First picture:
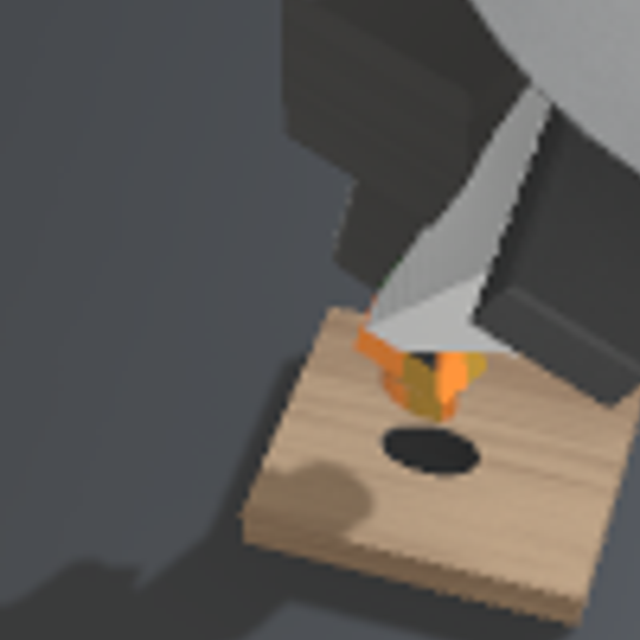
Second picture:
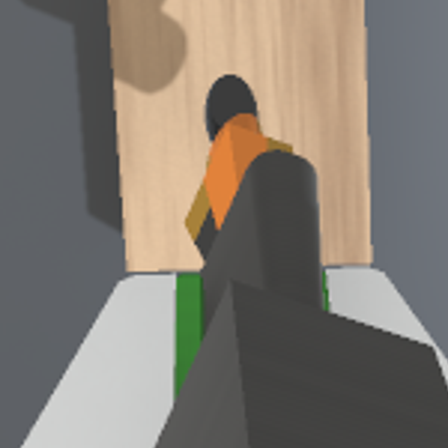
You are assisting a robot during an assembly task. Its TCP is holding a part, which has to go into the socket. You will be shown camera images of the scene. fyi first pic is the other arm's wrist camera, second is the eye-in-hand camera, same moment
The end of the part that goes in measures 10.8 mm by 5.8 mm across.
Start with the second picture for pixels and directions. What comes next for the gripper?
Swing the part's back end 4.0° to the left, pivoting on its leading end. Twist it 25.3° anticlockwise, as seen from its back end. Shift the part 1.6 mm further from the camera. Then push it straight in.

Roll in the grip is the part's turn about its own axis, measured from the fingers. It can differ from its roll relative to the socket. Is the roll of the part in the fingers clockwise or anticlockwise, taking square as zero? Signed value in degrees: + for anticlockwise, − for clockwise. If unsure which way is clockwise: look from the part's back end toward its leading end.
-25.4
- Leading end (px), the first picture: [418, 394]
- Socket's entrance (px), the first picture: [430, 449]
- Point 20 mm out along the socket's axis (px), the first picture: [432, 338]
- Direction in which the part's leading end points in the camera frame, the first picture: [-0.02, 0.66, 0.75]
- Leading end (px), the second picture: [233, 150]
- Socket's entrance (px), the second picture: [231, 117]
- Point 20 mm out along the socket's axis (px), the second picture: [234, 224]
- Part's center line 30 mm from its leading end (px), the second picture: [264, 367]
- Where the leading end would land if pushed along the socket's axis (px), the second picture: [232, 105]
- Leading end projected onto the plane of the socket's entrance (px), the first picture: [418, 445]
